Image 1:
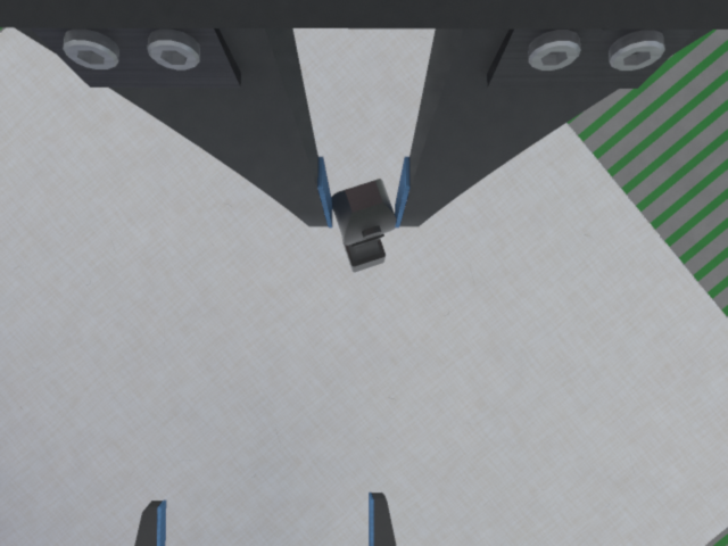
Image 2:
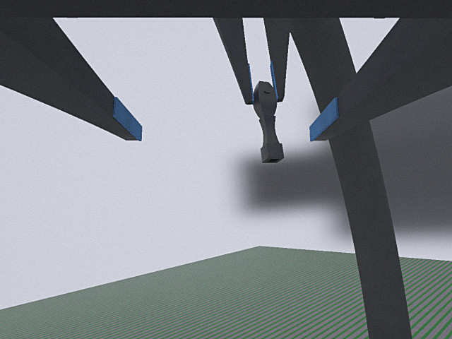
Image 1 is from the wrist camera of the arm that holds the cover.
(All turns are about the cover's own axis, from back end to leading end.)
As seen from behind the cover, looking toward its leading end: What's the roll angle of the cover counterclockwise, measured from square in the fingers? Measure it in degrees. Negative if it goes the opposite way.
19
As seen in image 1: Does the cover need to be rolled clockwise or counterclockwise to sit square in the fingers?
Clockwise
